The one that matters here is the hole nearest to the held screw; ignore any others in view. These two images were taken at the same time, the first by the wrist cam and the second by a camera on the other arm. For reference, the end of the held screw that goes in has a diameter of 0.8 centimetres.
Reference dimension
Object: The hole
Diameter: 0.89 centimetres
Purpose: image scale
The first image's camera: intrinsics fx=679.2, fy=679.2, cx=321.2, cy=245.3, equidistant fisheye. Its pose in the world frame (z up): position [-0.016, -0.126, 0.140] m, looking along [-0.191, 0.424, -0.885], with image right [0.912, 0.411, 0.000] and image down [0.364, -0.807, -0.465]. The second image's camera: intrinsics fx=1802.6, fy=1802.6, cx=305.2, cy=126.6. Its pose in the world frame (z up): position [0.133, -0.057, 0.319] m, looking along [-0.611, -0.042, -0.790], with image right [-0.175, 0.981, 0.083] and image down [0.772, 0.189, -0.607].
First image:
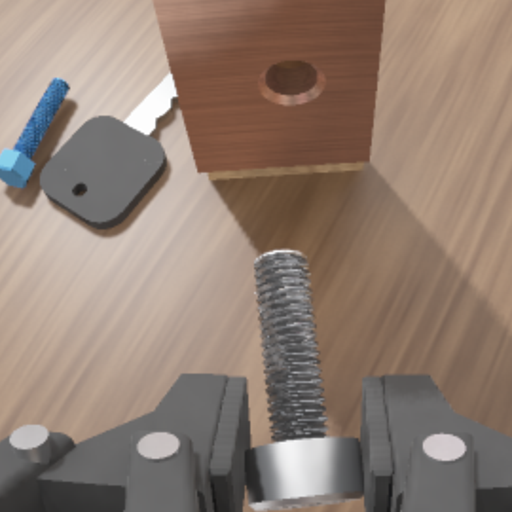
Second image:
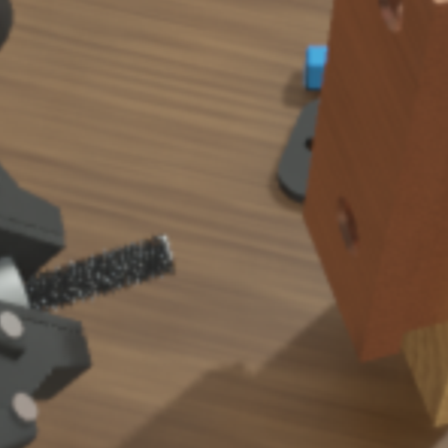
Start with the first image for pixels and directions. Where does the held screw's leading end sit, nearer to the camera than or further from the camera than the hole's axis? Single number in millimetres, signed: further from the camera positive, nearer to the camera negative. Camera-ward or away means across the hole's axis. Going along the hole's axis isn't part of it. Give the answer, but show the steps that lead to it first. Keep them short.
The first image: leading end at (280, 260), hole at (291, 83)
The second image: leading end at (169, 253), hole at (347, 225)
Let g be the gap along the axis, d the offset away from the first image's camera, and s the offset to the right in the first image
s ≈ -3.3 mm
In the first image it looks 24.5 mm out along the axis: 0.75 g + 0.66 d + 0.01 s = 24.5
In the second image it looks 31.5 mm out along the axis: 0.96 g + 0.23 d - 0.14 s = 31.5
Solving: g = 32.2 mm, d = 0.6 mm
Final answer: 0.6
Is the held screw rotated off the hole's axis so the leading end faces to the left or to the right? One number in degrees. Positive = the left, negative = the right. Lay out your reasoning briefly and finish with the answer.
Leading end at (280, 260)
30 mm back along its center line: (304, 473)
If it were straight, that would be at (293, 473)
The difference has a component of 10.9 px to the right
At about 7.87 px/mm, that's 10.9 / 7.87 = 1.4 mm
Its back end leans asin(1.4 / 30) = 3° that way, so its leading end points to the left
Final answer: 3
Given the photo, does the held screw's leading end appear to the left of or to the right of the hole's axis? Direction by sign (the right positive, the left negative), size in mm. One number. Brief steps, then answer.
Leading end at (280, 260), hole at (291, 83)
Gap along the axis ≈ 32.1 mm
Pushed straight in, it lands at (272, 88)
Its miss has a component of 19.7 px to the left
Scale that way ≈ 6.02 px/mm
Offset = 19.7 / 6.02 = 3.3 mm
Final answer: -3.3
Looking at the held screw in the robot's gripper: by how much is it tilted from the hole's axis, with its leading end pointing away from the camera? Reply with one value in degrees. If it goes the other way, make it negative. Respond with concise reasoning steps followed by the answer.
Leading end at (280, 260)
30 mm back along its center line: (304, 473)
If it were straight, that would be at (293, 473)
The difference has a component of 2.3 px further from the camera
At about 1.16 px/mm, that's 2.3 / 1.16 = 2.0 mm
Its back end leans asin(2.0 / 30) = 4° that way, so its leading end points nearer to the camera
Final answer: -4
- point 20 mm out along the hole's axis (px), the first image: (298, 184)
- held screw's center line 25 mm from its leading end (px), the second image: (30, 296)
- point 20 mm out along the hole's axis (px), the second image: (240, 250)
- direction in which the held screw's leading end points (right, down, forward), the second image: [0.93, -0.28, 0.23]
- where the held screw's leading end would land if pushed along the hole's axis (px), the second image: (341, 213)
